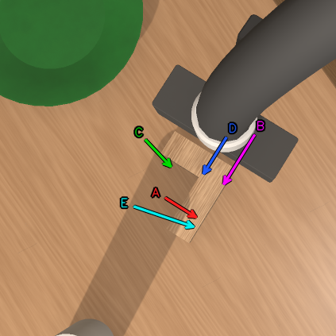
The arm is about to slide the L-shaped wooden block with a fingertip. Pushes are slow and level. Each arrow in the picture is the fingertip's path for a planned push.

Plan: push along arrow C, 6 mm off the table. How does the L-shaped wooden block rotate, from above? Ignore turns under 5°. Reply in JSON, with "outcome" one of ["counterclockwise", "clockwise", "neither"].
{"outcome": "neither"}
